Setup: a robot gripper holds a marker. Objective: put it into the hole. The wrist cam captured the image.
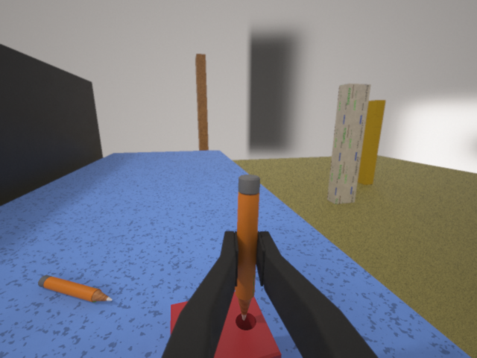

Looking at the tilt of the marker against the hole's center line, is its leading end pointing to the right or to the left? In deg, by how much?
Left, 1°

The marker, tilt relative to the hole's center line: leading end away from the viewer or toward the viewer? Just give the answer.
Toward

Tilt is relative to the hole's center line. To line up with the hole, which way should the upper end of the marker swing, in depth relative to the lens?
Toward the lens

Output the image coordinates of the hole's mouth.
(245, 321)

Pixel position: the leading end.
(243, 319)

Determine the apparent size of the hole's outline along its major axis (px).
21 px

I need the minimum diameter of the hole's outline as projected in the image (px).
18 px

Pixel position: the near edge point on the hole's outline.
(245, 330)

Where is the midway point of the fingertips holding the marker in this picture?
(246, 246)

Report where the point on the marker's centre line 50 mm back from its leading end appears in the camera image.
(246, 253)

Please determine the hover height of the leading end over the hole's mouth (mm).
1.1 mm

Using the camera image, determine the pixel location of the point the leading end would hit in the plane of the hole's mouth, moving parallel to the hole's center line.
(243, 320)

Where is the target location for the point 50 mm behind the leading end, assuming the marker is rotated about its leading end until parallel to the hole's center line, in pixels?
(244, 255)
